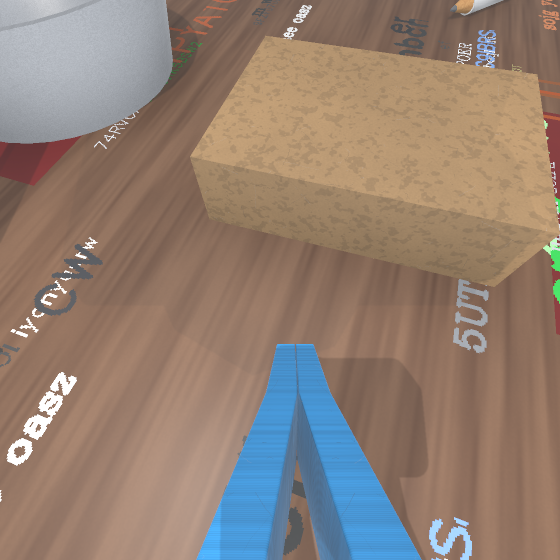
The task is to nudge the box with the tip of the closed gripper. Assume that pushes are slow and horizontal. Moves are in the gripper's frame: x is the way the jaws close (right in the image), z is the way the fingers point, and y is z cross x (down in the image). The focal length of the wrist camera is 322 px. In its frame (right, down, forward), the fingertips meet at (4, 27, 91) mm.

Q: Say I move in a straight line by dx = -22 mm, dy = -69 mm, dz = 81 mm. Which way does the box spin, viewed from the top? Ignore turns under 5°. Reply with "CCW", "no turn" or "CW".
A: CW

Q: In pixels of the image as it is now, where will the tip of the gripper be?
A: (241, 129)

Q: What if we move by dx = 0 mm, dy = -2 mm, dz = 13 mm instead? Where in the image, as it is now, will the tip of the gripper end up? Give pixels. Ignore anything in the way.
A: (293, 345)

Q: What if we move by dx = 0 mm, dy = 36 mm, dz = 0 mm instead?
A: (293, 466)

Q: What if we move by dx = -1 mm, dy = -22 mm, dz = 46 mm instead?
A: (289, 254)
